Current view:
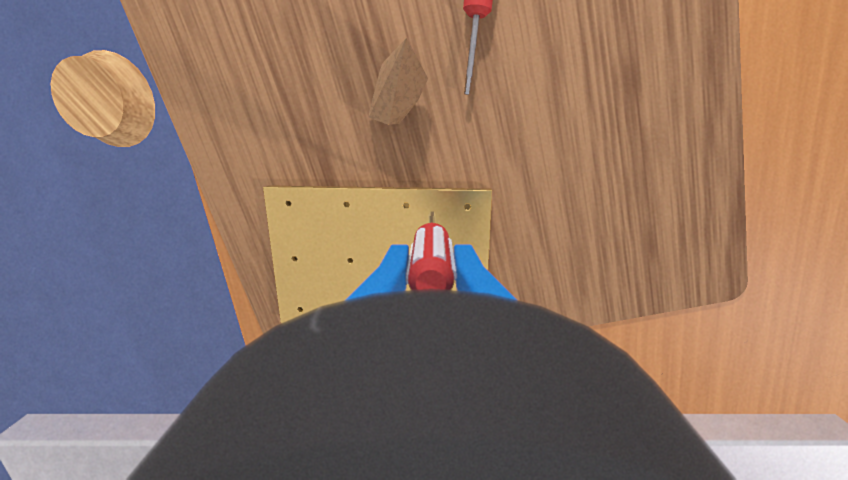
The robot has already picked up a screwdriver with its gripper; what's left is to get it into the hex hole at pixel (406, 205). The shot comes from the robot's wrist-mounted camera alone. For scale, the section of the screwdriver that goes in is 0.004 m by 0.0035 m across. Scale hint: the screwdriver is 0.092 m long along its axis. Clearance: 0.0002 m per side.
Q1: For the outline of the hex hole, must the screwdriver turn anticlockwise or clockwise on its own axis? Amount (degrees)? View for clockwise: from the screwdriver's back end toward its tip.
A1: Can't tell exactly from this view: somewhere between 17° clockwise and 24° anticlockwise. I'd look again from closer, or from another side.
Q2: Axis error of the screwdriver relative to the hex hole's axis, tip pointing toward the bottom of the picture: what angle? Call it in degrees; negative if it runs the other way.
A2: -3
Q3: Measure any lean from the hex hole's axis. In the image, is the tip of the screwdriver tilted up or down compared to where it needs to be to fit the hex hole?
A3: up
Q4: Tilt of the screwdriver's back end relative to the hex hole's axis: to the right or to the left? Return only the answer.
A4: right
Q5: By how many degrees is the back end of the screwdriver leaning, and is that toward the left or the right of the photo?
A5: 4°, toward the right.
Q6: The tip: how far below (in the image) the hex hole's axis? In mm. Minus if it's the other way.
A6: -1
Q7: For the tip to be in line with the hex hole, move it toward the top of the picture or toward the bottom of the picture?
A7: down
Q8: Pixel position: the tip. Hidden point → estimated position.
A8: [432, 214]
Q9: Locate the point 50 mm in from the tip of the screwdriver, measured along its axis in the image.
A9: [431, 242]
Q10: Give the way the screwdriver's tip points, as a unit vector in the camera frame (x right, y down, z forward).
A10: [0.01, -0.33, 0.94]
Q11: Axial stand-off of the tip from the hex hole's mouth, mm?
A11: Unclear when looking along the axis: probably 27 to 52 mm. A look from the side would settle it.
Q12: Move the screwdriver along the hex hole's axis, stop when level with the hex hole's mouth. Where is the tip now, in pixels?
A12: [435, 204]
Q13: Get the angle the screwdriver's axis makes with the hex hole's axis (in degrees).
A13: 5°
